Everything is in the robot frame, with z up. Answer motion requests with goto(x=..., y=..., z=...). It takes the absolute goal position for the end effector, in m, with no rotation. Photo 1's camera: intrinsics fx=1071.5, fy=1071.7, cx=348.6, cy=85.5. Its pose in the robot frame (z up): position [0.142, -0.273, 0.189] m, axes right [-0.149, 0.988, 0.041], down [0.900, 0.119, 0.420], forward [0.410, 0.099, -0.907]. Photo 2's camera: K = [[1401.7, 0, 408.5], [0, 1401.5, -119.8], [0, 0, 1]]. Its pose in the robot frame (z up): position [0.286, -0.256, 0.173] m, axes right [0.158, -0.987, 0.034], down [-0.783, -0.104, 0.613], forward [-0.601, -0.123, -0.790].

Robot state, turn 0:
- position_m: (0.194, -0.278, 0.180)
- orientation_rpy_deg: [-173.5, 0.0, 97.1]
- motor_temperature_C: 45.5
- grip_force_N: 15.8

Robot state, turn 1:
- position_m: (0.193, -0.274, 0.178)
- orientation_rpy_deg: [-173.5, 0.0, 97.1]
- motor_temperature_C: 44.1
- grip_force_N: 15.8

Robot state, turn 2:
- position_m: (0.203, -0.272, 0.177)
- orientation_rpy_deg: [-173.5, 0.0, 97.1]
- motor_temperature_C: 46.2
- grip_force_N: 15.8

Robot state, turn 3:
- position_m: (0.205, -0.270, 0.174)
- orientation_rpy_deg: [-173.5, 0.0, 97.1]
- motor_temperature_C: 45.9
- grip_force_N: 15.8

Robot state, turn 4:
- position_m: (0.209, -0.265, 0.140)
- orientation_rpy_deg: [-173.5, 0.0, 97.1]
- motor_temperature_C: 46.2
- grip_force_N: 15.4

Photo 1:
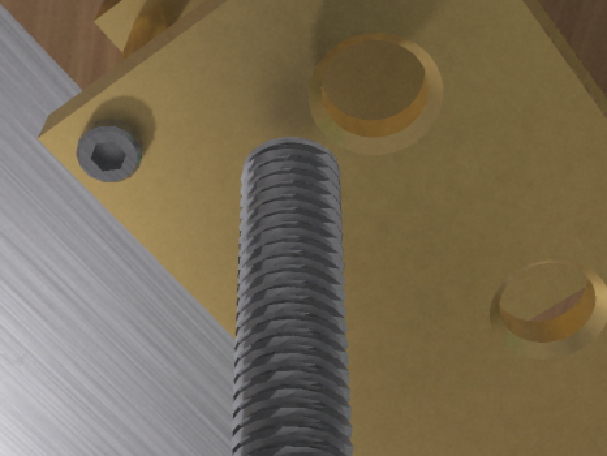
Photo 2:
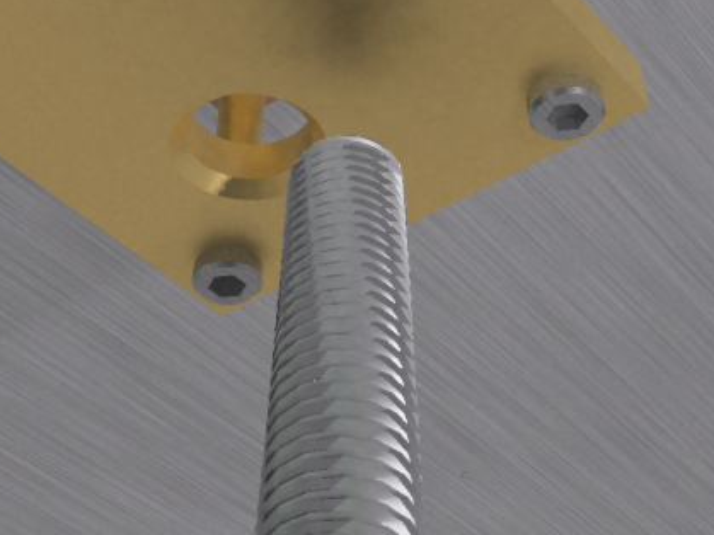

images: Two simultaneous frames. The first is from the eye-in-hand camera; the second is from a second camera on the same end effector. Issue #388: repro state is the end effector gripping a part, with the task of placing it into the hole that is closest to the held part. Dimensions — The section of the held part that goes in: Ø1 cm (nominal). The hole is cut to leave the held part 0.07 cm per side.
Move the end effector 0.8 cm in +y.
goto(x=0.209, y=-0.257, z=0.140)

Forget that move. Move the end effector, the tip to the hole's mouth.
goto(x=0.204, y=-0.257, z=0.132)

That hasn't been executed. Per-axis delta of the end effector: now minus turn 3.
(0.004, 0.005, -0.034)
